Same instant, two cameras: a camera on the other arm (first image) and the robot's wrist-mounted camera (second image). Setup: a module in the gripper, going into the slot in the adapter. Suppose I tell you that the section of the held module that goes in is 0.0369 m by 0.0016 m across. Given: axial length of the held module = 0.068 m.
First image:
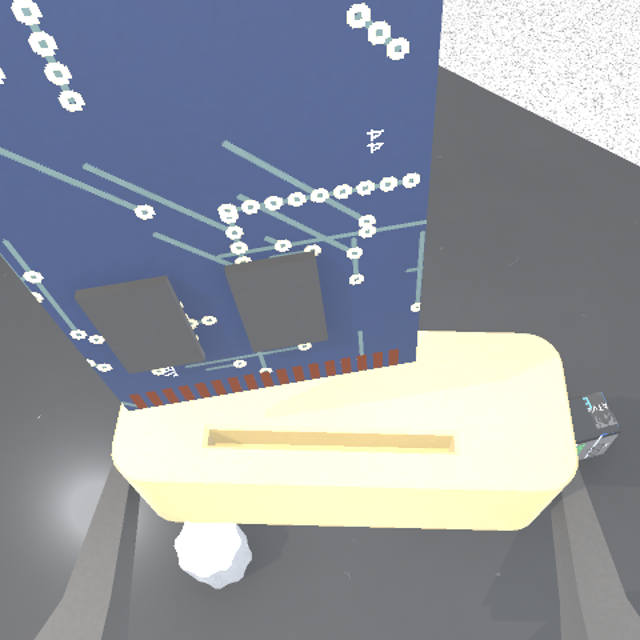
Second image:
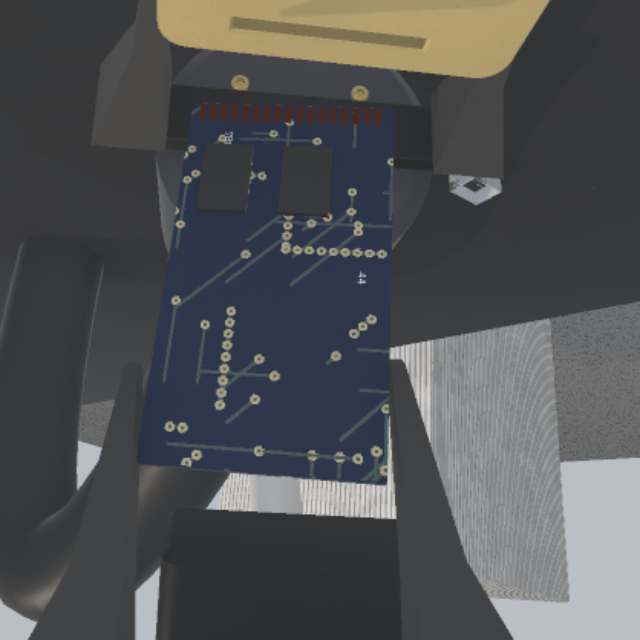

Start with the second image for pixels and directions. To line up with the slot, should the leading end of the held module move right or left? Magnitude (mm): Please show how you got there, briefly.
Tip at (292, 107), slot at (330, 35)
Gap along the axis ≈ 18.1 mm
Pushed straight in, it lands at (293, 32)
Its miss has a component of 36.5 px left
Scale that way ≈ 5.17 px/mm
Offset = 36.5 / 5.17 = 7.1 mm
Answer: Right, 7.1 mm

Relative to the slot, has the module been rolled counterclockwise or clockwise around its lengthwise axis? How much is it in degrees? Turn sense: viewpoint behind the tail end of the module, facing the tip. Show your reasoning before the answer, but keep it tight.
Across its tip, its midline runs from (194, 105) to (394, 110)
Matched to the slot, that would run from (193, 92) to (390, 122)
So it's rolled about 11° counterclockwise
Answer: Counterclockwise, 11°

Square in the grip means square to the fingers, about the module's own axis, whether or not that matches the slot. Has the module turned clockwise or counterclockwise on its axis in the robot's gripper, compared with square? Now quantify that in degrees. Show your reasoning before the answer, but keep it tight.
Across its tip, its midline runs from (194, 105) to (394, 110)
Square in the fingers, that would run from (193, 101) to (393, 113)
So it's rolled about 3° counterclockwise
Answer: Counterclockwise, 3°

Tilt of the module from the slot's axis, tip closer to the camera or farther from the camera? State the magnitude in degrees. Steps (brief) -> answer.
If it were straight, the module would be seen about 50° from end-on
It's seen about 50° from end-on
Its tail end leans 50 - 50 = 0°
Answer: 0°

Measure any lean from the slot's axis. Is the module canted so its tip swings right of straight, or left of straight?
Right

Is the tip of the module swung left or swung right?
It's swung right.

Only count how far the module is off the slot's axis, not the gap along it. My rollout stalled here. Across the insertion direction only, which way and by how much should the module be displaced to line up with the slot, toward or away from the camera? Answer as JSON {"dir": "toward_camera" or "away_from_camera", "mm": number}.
{"dir": "away_from_camera", "mm": 1.2}

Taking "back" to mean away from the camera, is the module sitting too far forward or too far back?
too far forward
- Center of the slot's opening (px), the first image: (331, 439)
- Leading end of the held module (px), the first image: (272, 381)
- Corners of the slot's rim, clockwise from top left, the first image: (208, 427), (454, 433), (455, 450), (206, 444)
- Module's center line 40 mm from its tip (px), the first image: (180, 105)
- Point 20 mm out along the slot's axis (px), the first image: (328, 374)
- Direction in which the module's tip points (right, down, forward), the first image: [0.06, 0.48, 0.87]
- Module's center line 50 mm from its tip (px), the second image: (269, 361)
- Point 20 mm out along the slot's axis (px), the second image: (331, 119)
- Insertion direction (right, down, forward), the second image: [0.04, -0.92, 0.38]
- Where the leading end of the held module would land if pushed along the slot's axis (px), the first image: (284, 439)

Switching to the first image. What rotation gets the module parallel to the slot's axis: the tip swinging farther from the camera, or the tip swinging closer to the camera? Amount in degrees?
Farther, 1°
